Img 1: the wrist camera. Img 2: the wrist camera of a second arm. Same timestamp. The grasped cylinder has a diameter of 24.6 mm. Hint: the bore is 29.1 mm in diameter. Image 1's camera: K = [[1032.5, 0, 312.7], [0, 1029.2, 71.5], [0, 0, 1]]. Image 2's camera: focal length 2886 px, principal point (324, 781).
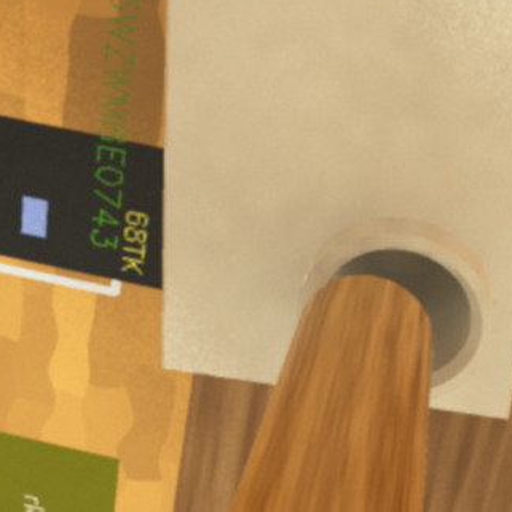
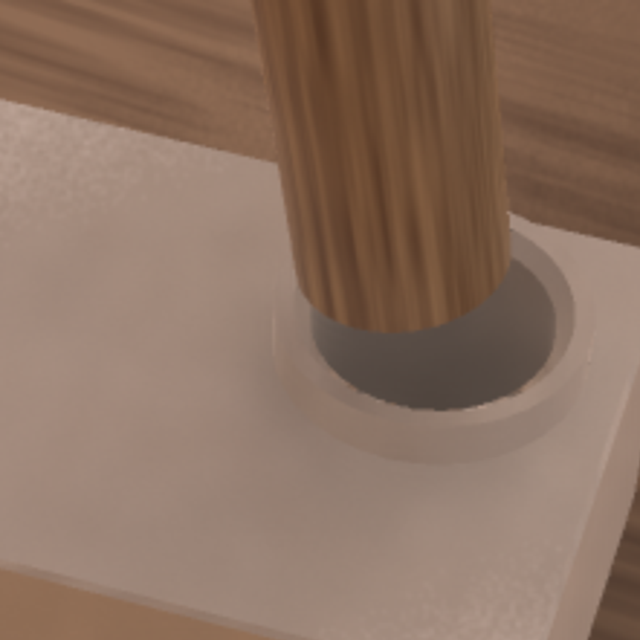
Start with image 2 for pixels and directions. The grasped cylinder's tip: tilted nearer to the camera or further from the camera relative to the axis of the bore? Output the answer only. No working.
nearer
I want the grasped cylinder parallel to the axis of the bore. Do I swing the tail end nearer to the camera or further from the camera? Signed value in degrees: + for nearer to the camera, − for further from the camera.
+1.6
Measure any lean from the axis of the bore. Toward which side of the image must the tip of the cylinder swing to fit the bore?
Left
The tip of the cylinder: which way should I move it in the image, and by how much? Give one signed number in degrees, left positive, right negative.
8.4°
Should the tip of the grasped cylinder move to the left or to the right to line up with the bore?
right
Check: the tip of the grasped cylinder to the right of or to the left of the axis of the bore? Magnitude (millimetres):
left, 4 mm
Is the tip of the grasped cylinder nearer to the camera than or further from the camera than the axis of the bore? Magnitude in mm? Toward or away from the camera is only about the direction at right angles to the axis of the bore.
nearer, 4 mm
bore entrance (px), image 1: (394, 320)
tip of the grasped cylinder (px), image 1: (364, 338)
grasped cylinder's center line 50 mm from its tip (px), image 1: (329, 507)
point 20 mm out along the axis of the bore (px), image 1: (386, 386)
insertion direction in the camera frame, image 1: [0.15, -0.34, 0.93]
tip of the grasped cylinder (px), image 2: (402, 256)
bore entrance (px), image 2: (434, 307)
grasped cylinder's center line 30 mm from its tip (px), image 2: (376, 40)
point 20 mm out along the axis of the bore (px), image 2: (445, 178)
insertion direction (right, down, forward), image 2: [-0.03, 0.59, 0.81]
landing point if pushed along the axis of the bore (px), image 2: (397, 329)
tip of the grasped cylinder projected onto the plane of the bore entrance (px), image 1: (371, 303)
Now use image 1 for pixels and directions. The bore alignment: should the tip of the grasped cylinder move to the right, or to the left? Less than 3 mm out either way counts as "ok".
right
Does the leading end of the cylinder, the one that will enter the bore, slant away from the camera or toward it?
away
